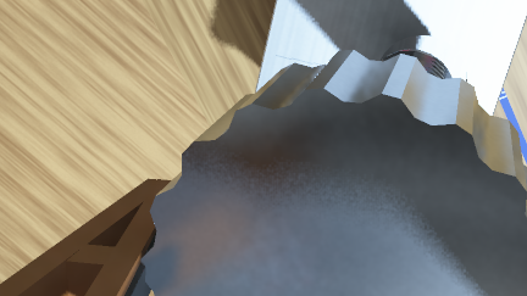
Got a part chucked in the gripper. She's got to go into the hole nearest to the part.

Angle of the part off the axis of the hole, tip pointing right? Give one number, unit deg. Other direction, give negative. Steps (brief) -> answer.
Tip at x=411, y=90
50 mm back along its center line: x=383, y=172
If it were straight, that would be at x=409, y=211
The difference has a component of 25.6 px left
At about 6.25 px/mm, that's 25.6 / 6.25 = 4.1 mm
Its back end leans asin(4.1 / 50) = 5° that way, so its tip points right
=> 5
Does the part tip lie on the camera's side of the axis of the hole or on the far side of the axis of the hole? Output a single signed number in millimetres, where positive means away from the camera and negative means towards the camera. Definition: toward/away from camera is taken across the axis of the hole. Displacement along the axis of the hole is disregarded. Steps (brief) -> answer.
Tip at x=411, y=90, hole at x=421, y=78
Gap along the axis ≈ 10.7 mm
Pushed straight in, it lands at x=412, y=72
Its miss has a component of 5.4 px towards the camera
Scale that way ≈ 3.92 px/mm
Offset = 5.4 / 3.92 = 1.4 mm
=> -1.4
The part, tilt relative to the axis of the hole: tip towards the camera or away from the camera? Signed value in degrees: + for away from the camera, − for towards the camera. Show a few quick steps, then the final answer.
If it were straight, the part would be seen about 23° from end-on
It's seen about 16° from end-on
Its back end leans 23 - 16 = 7° towards the camera, so its tip points away from the camera
=> 7
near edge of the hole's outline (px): x=421, y=35
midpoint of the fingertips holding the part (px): x=359, y=212
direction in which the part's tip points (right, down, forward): [0.17, -0.17, 0.97]
